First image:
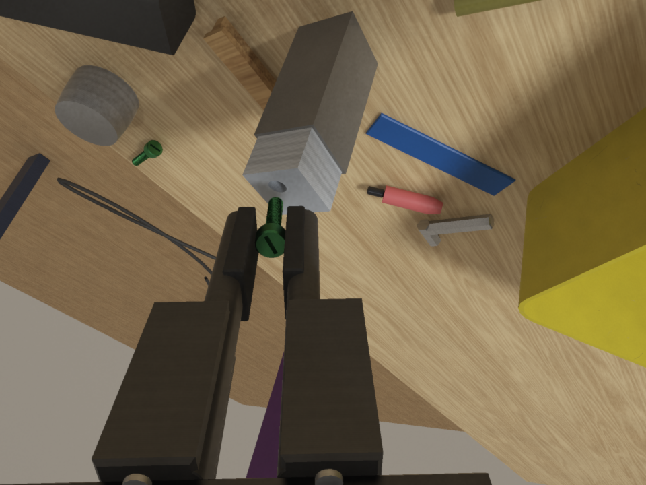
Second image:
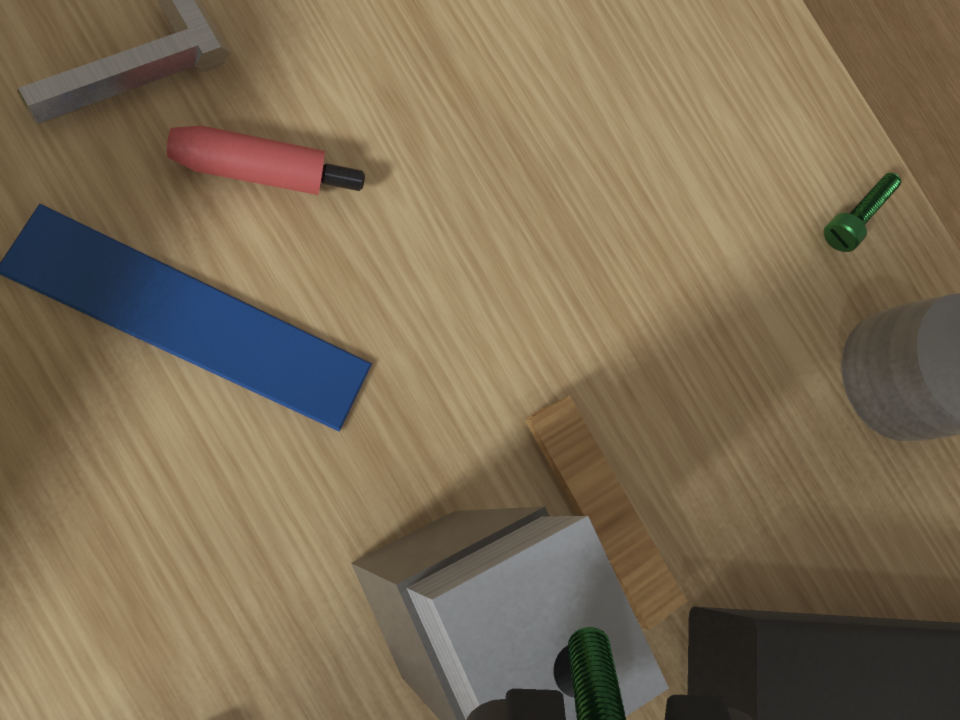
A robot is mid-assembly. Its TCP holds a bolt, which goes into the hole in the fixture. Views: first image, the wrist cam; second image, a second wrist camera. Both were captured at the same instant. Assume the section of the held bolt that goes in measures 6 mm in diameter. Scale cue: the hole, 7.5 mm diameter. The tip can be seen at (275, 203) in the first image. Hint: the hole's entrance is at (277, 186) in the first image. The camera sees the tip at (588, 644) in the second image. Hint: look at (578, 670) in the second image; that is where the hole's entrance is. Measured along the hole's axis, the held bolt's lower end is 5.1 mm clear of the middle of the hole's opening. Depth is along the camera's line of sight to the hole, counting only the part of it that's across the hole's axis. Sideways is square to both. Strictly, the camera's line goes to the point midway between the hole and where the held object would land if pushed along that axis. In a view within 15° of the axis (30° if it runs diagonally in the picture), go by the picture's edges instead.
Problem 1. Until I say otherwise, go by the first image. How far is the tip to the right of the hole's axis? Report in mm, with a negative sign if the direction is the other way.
1.6
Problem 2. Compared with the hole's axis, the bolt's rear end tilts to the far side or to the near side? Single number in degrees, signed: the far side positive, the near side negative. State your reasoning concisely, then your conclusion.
If it were straight, the bolt would be seen about 59° from end-on
It's seen about 27° from end-on
Its rear end leans 59 - 27 = 32° to the near side, so its tip points to the far side
=> -32
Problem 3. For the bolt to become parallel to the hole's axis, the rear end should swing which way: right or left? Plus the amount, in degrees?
left, 6°
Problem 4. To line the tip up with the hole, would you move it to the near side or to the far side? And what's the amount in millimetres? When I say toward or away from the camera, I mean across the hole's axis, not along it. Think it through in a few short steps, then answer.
The first image: tip at (275, 203), hole at (277, 186)
The second image: tip at (588, 644), hole at (578, 670)
Let g be the gap along the axis, d the offset away from the first image's camera, and s the offset to the right in the first image
s ≈ 1.6 mm
In the first image it looks 6.4 mm out along the axis: 0.84 g + 0.54 d = 6.4
In the second image it looks -3.7 mm across the axis (down is positive): -0.99 d + 0.14 s = -3.7
Solving: g = 5.1 mm, d = 4.0 mm
=> near side, 4.0 mm
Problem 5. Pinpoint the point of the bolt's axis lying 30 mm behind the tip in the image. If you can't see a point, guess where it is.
(271, 242)
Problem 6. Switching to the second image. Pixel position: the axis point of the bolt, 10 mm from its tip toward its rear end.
(597, 694)
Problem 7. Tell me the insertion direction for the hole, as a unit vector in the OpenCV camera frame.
[-0.26, 0.19, 0.95]
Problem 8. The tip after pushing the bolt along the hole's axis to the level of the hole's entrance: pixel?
(574, 638)
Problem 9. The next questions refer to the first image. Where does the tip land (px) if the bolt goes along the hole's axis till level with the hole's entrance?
(279, 193)
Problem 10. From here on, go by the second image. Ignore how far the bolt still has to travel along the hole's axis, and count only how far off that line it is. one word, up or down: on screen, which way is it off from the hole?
up
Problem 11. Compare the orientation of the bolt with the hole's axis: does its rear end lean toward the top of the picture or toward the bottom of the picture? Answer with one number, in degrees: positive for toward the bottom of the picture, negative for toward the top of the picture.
33
